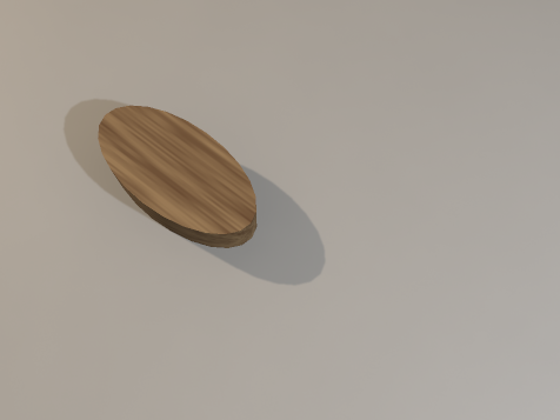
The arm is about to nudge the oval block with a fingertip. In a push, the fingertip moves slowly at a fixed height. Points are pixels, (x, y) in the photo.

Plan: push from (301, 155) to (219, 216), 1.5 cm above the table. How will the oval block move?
It slides, and turns clockwise by about 35° (seen from above).
